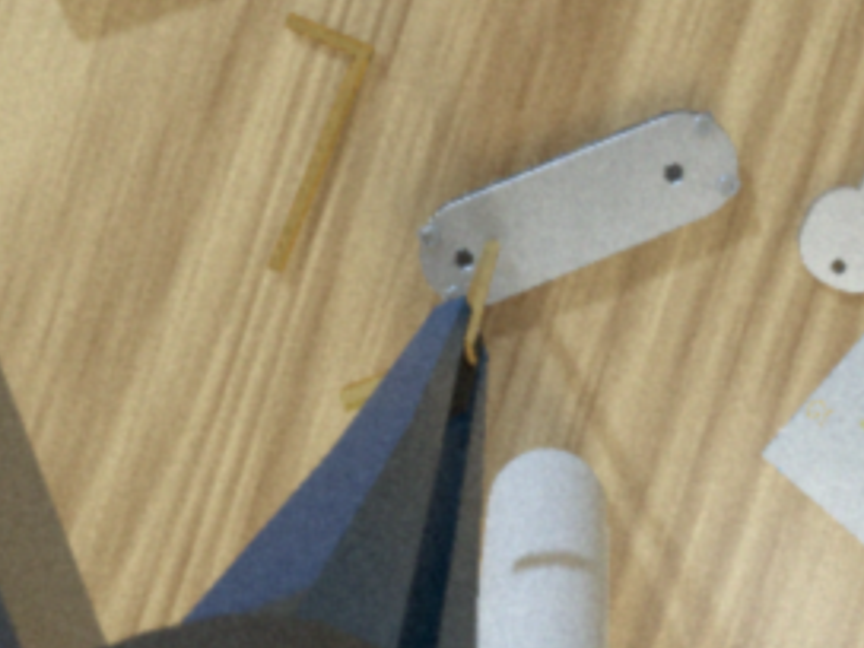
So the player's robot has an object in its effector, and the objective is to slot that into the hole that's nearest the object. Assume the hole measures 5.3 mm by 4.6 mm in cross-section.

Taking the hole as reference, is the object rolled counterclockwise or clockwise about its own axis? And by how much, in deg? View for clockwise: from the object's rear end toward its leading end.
Hard to tell from this view: probably between 28 degrees clockwise and 14 degrees counterclockwise. A closer look or another angle would help.
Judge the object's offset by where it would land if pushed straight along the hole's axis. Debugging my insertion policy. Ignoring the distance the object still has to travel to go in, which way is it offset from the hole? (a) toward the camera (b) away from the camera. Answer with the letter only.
a
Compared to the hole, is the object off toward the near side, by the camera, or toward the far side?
Toward the near side, 6.7 mm.
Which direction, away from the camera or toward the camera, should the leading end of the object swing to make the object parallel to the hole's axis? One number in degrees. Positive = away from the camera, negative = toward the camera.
0
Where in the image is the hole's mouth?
(463, 259)
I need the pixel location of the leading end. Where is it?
(492, 246)
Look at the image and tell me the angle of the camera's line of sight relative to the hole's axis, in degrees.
20 degrees
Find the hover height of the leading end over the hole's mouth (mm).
3.6 mm
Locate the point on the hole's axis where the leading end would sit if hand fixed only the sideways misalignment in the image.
(461, 264)
